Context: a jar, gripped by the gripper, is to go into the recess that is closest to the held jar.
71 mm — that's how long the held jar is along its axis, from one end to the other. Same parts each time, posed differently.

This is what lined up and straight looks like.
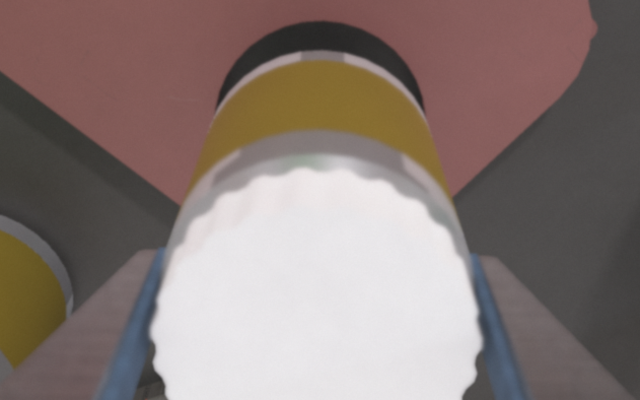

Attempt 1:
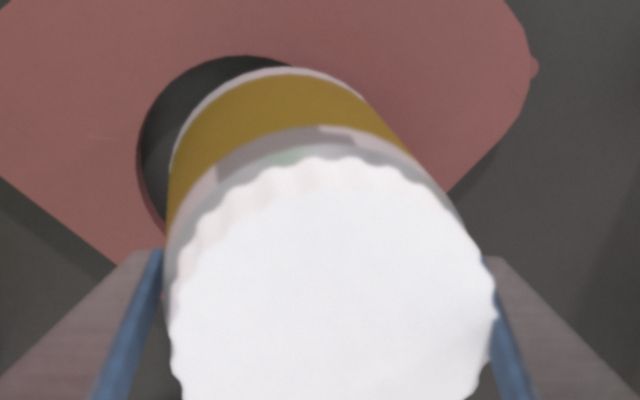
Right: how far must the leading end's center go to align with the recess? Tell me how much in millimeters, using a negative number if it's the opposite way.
-8
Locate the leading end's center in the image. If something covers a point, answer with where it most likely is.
[282, 179]

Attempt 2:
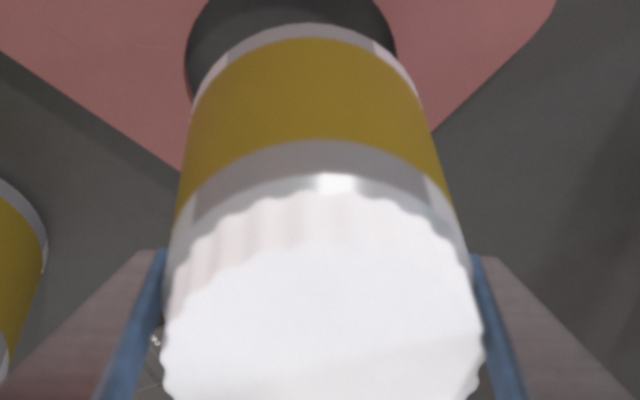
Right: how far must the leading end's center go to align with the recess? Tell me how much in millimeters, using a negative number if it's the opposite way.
-3
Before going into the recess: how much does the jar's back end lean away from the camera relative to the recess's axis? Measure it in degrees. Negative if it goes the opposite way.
0
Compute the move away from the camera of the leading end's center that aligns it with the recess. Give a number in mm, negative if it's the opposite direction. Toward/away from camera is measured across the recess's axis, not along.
-1
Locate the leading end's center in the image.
[306, 133]

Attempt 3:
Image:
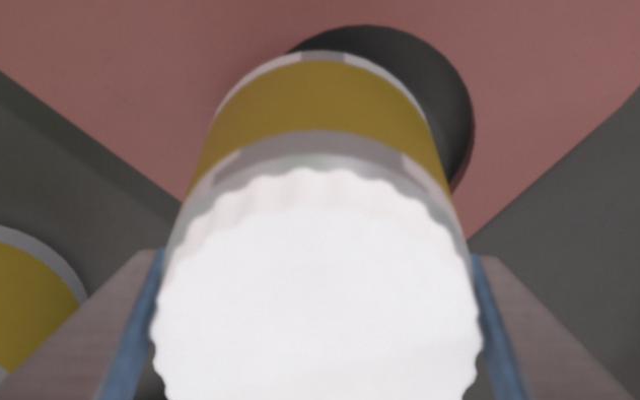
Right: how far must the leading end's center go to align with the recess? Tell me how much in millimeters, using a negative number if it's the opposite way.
9
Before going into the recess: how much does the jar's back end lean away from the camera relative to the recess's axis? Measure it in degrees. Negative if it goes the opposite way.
-3
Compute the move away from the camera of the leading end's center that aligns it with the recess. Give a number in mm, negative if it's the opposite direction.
-2
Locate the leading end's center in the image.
[319, 162]

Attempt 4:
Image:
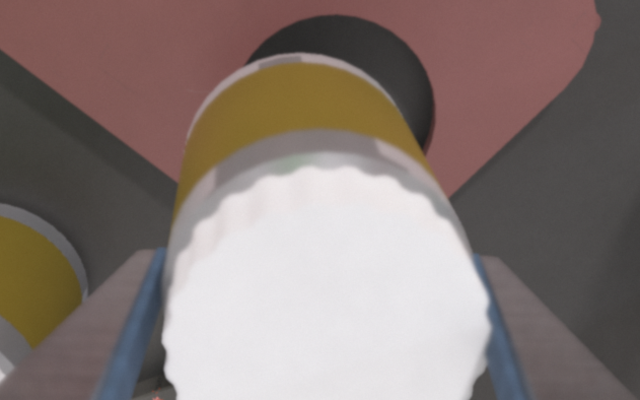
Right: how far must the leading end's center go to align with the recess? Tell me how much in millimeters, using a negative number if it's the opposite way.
8
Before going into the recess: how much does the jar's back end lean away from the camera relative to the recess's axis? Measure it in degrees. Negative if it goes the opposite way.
-1
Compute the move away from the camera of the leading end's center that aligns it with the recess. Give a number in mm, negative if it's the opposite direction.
0
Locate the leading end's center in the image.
[297, 165]

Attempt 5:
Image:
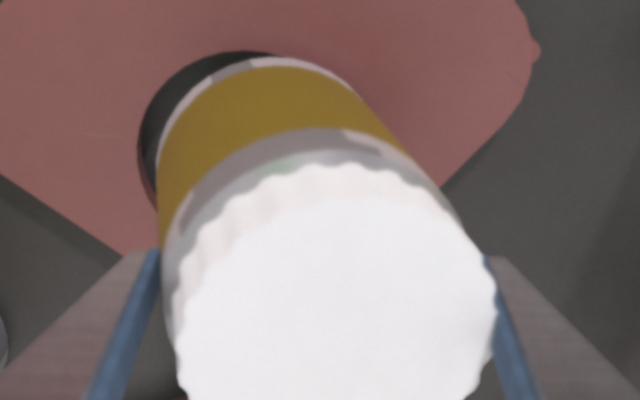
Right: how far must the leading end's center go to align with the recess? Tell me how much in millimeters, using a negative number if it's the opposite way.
-5
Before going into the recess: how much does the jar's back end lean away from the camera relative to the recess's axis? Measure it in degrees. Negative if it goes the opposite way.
-4
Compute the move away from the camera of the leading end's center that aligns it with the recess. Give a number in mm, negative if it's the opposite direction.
2
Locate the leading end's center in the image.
[270, 170]

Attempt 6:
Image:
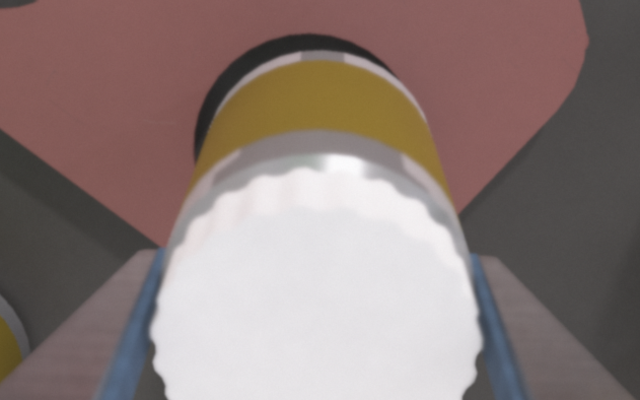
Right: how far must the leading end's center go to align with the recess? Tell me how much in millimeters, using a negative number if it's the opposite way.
-2
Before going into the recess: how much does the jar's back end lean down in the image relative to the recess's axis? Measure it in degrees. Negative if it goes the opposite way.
8
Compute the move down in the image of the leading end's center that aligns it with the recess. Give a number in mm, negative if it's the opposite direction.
-1
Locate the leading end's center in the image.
[319, 162]

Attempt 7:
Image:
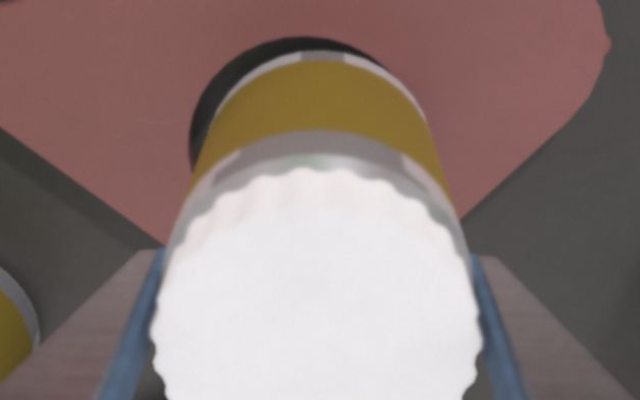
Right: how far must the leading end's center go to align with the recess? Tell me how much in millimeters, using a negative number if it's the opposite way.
-3
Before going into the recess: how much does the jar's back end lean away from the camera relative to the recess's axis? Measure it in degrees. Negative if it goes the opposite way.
0
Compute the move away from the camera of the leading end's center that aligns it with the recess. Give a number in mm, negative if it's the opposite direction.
-1
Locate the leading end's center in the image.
[319, 162]
